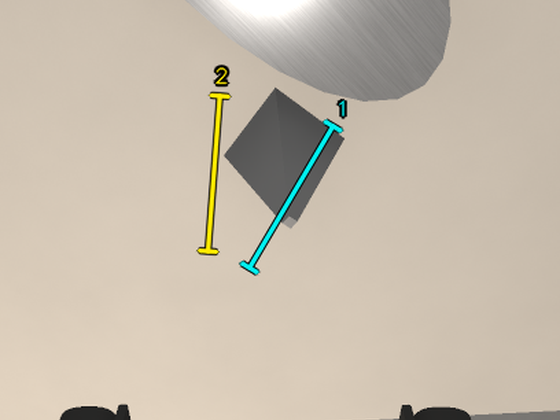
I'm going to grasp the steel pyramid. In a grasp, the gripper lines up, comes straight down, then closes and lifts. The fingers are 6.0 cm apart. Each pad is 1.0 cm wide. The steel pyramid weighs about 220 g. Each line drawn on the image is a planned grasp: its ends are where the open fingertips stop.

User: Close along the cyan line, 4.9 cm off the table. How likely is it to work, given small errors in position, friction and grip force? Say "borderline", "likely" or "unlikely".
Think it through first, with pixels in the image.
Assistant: Open fingertips: (249, 267) and (333, 126)
Way in: clear.
The fingers overlap it by 1.1 cm from their tips.
Width at the pads: 1.0 cm
Once gripped, the pads press on it about 15° from head-on.
Weight: about 220 g
Center of mass: (285, 164), 0.0 cm horizontally from the middle of where it's gripped
The pads can hold that.
Answer: likely
